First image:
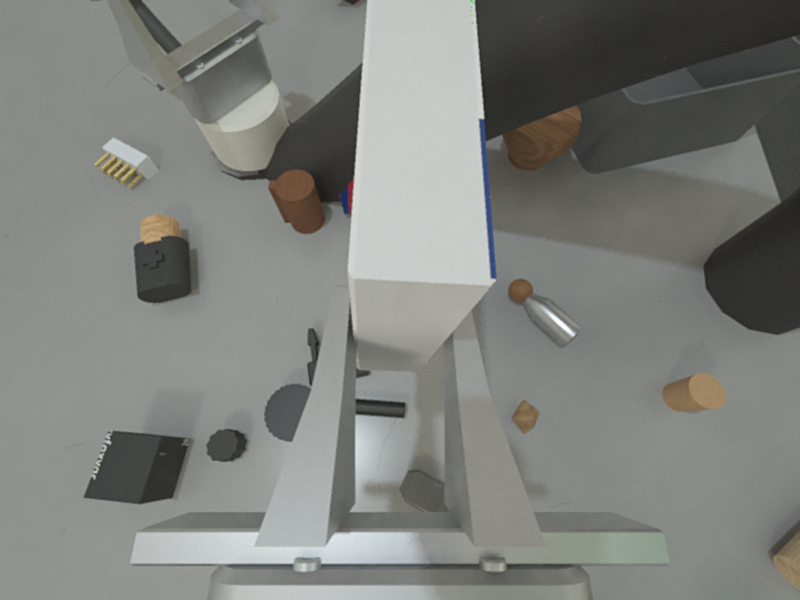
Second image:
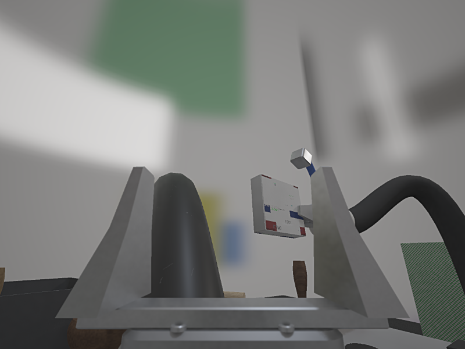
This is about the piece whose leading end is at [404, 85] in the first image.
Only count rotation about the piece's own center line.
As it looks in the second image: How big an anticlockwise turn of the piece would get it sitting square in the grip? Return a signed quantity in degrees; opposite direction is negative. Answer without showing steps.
-5.2
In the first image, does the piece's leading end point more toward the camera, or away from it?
Away
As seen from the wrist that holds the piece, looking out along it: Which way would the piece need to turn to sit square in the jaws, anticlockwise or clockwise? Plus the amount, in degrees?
Anticlockwise, 5.2°
